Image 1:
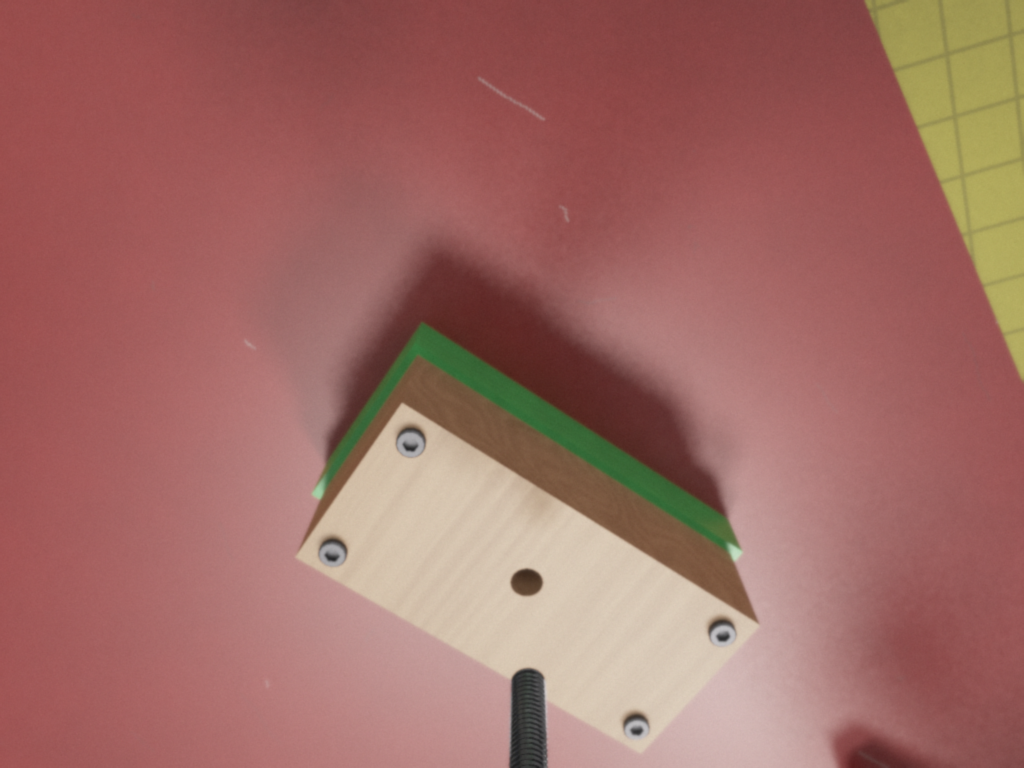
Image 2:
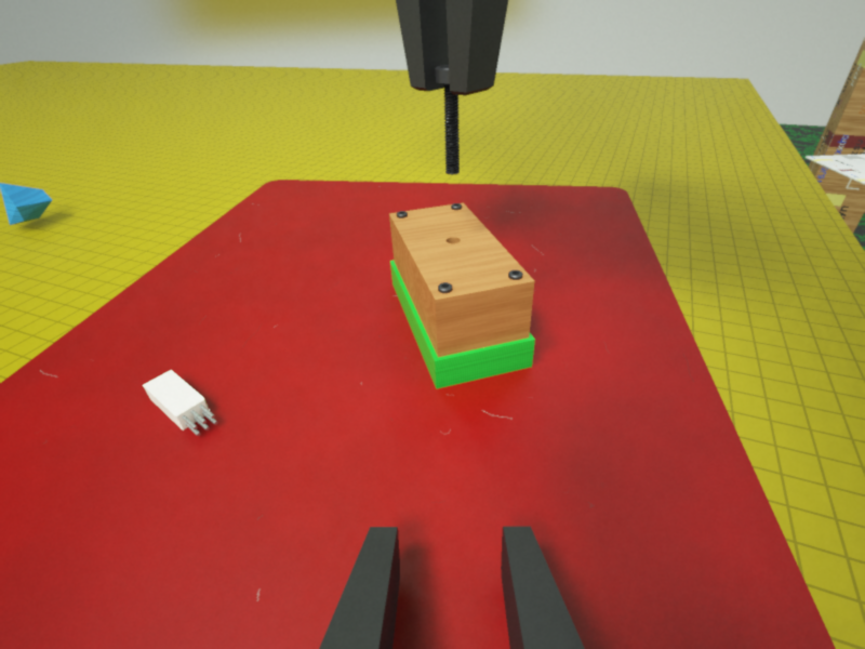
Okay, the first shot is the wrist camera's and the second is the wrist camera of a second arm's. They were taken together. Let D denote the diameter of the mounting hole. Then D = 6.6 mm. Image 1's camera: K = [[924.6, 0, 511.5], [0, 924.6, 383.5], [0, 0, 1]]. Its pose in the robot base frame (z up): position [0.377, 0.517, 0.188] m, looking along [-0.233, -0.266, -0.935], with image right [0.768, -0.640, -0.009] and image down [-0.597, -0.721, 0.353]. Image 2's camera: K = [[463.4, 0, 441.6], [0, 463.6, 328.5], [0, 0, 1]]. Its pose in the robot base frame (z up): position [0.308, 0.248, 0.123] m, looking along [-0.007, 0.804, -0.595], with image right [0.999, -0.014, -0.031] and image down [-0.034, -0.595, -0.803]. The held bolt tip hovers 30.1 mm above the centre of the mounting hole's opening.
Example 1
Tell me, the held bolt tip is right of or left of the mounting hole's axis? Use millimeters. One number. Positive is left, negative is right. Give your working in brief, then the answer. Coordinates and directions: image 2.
Tip at (452, 172), mounting hole at (453, 240)
Gap along the axis ≈ 30.1 mm
Pushed straight in, it lands at (453, 240)
Its miss has a component of 0.5 px right
Scale that way ≈ 2.24 px/mm
Offset = 0.5 / 2.24 = 0.2 mm
=> -0.2

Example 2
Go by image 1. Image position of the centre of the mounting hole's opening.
(526, 582)

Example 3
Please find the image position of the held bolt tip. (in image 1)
(528, 681)

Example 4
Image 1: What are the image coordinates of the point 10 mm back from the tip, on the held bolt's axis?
(528, 722)

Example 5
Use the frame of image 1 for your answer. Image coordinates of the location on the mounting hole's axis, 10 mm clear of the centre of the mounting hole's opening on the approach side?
(527, 612)

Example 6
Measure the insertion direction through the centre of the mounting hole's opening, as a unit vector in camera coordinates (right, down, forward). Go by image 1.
[0.01, -0.35, 0.94]

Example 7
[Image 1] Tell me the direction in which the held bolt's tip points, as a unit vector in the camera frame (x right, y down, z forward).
[0.02, -0.34, 0.94]

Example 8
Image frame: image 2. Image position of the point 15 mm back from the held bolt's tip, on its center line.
(451, 134)

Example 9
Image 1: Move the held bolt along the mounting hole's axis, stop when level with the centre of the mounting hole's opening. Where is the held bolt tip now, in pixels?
(527, 581)
